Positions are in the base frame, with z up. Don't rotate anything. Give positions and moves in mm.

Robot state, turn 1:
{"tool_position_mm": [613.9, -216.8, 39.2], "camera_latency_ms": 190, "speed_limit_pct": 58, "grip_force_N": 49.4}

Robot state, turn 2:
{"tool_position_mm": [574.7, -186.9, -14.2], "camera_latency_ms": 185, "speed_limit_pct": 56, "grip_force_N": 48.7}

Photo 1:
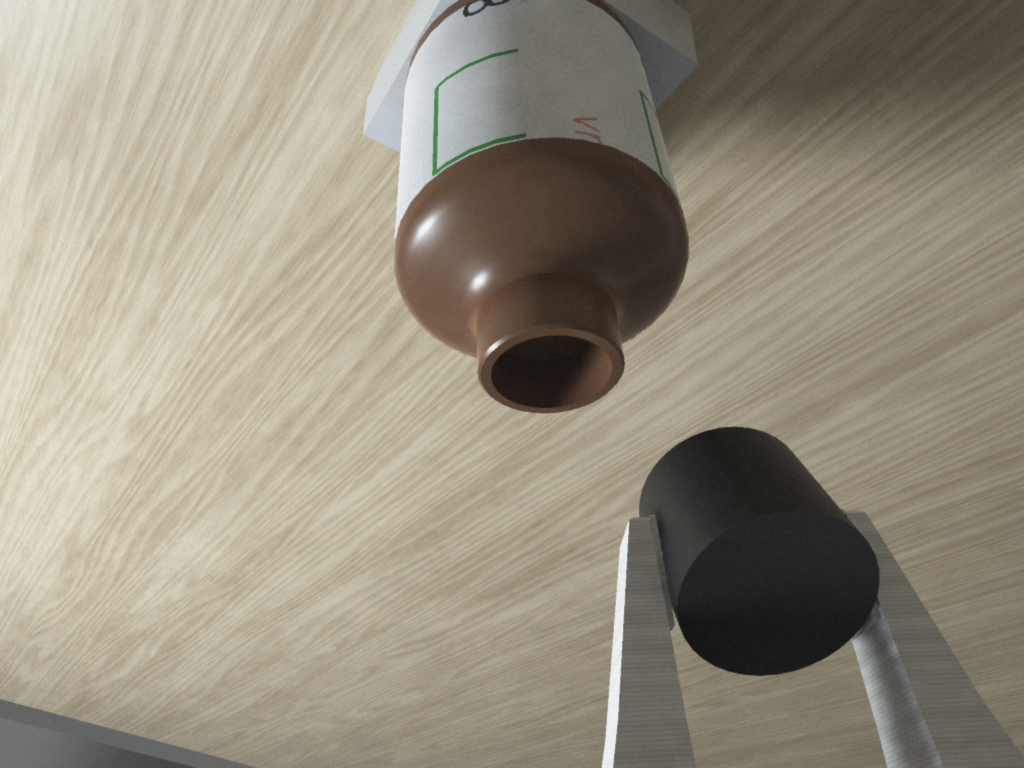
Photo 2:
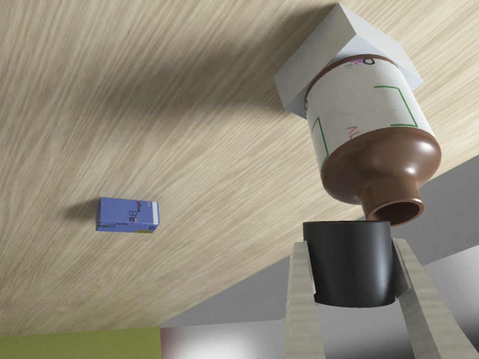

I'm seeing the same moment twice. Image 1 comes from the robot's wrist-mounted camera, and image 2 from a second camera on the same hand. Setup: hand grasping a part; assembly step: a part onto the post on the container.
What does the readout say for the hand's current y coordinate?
-186.9 mm
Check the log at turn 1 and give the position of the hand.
[613.9, -216.8, 39.2]
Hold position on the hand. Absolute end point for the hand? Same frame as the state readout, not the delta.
[574.7, -186.9, -14.2]
